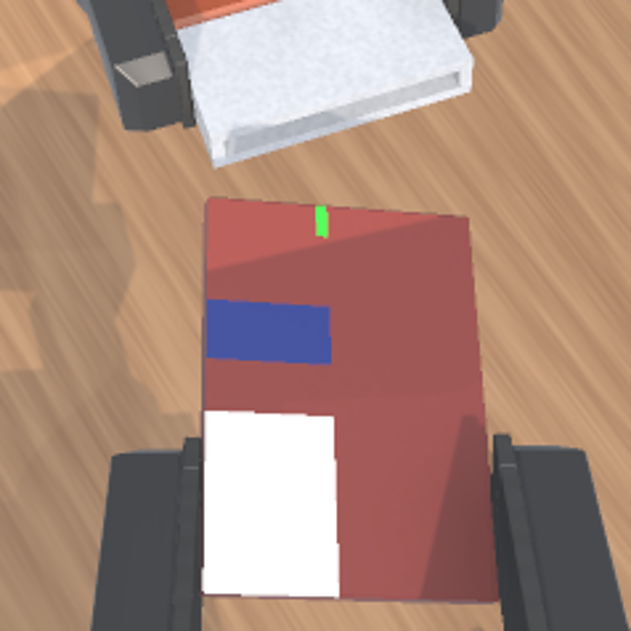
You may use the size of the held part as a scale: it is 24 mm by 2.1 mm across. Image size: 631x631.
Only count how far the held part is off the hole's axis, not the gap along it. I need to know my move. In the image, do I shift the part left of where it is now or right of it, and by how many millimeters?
Right of it, 4.2 mm
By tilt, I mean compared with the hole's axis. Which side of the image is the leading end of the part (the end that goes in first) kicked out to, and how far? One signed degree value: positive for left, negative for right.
-20°
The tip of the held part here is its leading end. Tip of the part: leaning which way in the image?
Right
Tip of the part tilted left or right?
Right
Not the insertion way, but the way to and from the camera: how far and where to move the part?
5.8 mm farther from the camera
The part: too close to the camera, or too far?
Too close
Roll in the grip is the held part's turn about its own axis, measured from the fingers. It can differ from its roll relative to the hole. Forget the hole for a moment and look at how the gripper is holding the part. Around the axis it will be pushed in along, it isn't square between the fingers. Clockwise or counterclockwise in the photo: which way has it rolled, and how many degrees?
clockwise, 14 degrees
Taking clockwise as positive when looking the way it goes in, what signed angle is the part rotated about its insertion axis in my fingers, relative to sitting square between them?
14°
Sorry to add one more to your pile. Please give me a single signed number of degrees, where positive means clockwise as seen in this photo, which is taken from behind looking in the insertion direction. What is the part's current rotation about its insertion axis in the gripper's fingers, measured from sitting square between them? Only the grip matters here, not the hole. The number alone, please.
14
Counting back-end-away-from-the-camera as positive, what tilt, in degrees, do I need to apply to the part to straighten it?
-8 degrees
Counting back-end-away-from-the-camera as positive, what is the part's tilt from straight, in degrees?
8 degrees
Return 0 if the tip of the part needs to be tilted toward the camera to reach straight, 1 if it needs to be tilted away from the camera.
1
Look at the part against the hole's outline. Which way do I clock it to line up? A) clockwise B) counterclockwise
B
